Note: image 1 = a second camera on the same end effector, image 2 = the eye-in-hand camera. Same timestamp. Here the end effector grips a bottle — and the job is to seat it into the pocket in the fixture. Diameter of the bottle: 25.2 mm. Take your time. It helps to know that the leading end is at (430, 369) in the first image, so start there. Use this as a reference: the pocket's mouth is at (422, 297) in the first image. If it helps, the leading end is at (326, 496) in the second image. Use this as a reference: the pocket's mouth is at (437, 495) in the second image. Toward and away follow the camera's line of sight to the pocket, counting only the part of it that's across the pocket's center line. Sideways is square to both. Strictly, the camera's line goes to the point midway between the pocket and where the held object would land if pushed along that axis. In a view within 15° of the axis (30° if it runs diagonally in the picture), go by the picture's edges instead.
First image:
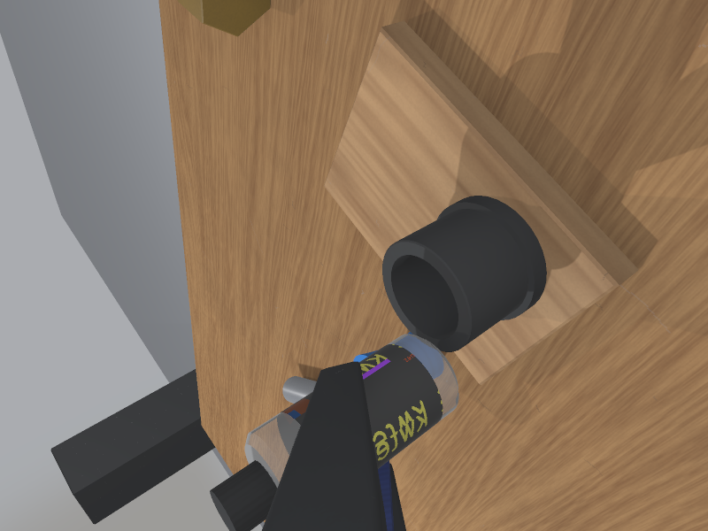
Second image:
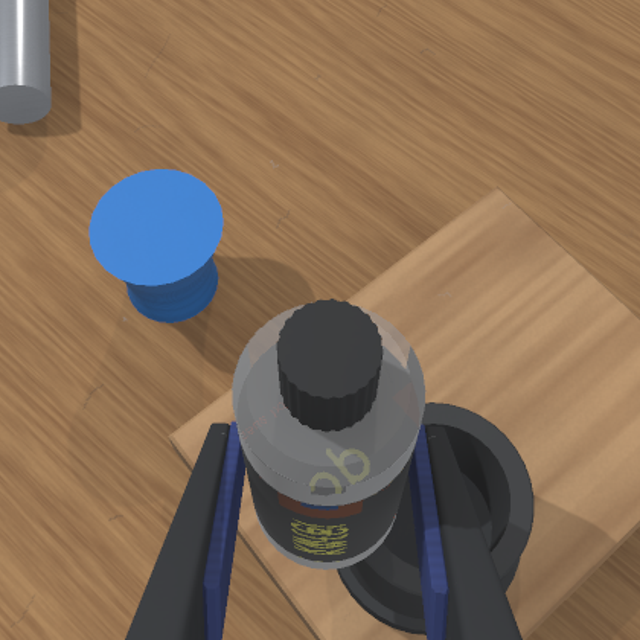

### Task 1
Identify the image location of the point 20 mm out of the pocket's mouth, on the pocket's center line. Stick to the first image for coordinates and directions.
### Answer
(369, 330)
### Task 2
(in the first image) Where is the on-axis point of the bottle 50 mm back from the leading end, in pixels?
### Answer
(284, 472)
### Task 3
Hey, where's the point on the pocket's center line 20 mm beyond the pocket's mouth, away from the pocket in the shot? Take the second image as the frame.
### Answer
(449, 463)
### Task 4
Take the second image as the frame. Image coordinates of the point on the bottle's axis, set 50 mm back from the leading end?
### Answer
(328, 396)
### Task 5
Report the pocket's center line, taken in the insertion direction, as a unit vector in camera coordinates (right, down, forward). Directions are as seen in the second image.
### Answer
[0.00, 0.53, 0.85]
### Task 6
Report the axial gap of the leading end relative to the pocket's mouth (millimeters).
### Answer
5.4 mm
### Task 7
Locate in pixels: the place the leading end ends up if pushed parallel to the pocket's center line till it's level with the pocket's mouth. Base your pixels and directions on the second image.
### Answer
(325, 503)
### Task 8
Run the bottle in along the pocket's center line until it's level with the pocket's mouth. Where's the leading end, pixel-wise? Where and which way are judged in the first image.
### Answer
(443, 360)
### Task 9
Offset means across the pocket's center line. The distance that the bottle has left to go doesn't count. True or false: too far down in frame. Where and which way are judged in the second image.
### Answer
True
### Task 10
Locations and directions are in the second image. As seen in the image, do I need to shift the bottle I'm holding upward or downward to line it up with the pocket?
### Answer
upward
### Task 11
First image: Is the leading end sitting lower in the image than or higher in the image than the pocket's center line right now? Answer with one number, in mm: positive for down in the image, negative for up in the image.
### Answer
17.9
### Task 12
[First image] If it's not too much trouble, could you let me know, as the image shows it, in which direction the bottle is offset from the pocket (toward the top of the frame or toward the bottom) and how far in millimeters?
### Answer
Toward the bottom of the frame, 17.9 mm
